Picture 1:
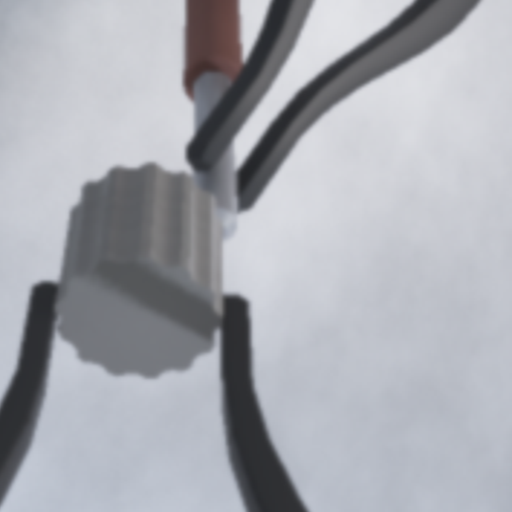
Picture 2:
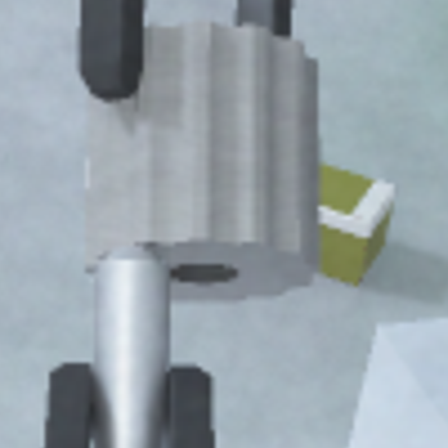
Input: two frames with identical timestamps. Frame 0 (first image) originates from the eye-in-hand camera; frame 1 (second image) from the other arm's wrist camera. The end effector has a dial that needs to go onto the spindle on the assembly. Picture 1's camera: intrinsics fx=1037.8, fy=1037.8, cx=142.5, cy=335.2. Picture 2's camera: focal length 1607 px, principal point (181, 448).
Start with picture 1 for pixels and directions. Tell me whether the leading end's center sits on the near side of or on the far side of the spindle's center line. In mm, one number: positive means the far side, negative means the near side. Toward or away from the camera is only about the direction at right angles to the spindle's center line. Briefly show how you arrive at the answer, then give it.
Picture 1: leading end at (145, 225), spindle at (214, 232)
Picture 2: leading end at (202, 273), spindle at (133, 252)
Let g be the gap along the axis, d the offset away from picture 1's camera, and s the offset to the right in picture 1
s ≈ -10.4 mm
In picture 1 it looks -1.2 mm out along the axis: 0.61 g + 0.79 d + 0.04 s = -1.2
In picture 2 it looks -1.9 mm out along the axis: 0.96 g - 0.15 d + 0.23 s = -1.9
Solving: g = 0.3 mm, d = -1.2 mm
Final answer: -1.2
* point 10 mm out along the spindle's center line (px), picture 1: (214, 275)
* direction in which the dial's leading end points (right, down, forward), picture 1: [0.05, -0.70, 0.71]
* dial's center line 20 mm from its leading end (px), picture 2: (203, 77)
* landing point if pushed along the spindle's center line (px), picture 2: (202, 276)
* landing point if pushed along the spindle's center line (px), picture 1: (145, 224)
